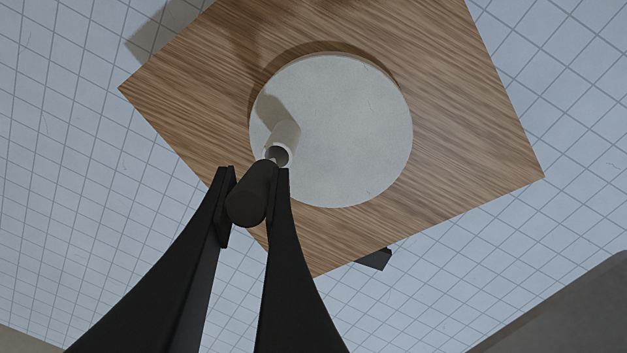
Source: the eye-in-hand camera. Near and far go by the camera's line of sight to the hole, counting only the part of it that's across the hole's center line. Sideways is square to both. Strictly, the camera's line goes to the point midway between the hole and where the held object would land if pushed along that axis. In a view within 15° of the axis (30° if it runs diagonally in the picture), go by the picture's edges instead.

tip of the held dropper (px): (273, 160)
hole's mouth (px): (276, 156)
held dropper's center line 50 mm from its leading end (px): (258, 186)
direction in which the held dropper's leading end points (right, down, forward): [0.01, -0.25, 0.97]
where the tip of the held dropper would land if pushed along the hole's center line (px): (274, 158)
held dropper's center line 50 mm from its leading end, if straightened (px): (248, 215)

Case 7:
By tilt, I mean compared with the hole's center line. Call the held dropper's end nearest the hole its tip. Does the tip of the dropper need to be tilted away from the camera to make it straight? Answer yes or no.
no

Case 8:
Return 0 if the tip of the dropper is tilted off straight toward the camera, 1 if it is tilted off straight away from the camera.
1

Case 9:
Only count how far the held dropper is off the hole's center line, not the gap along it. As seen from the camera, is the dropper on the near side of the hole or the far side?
far

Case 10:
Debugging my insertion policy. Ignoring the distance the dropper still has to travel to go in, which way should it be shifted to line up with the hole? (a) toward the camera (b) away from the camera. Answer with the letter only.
a
